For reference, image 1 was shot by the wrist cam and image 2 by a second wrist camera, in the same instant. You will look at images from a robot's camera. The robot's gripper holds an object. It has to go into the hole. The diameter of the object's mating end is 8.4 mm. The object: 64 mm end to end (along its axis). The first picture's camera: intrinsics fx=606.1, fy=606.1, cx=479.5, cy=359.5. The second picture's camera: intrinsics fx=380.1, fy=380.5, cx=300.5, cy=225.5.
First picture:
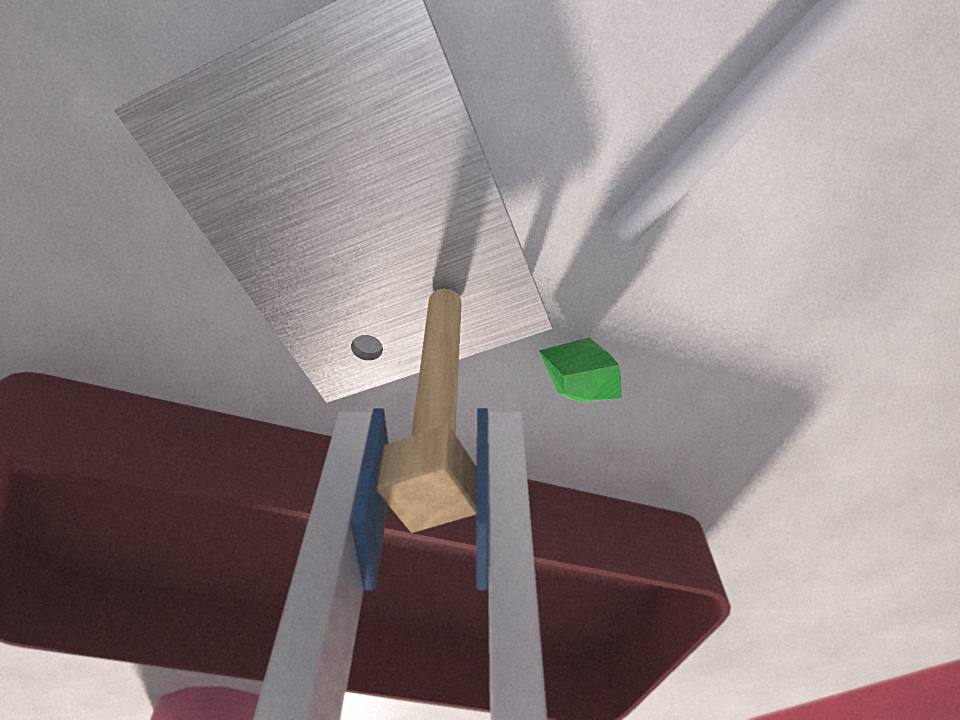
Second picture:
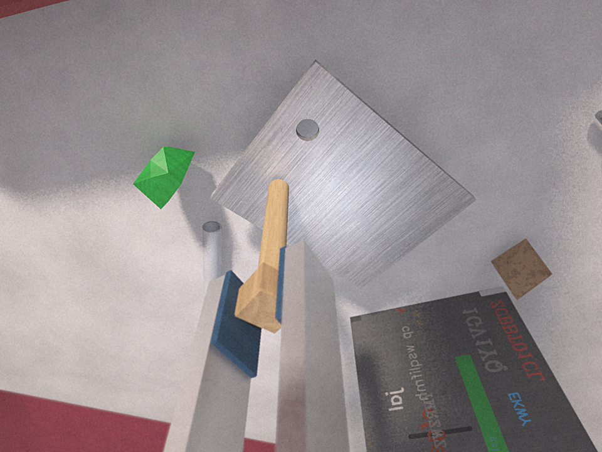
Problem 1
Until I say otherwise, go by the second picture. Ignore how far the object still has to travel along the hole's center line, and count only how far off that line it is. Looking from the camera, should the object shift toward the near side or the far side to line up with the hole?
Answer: Near side
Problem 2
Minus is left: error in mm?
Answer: -10.1 mm
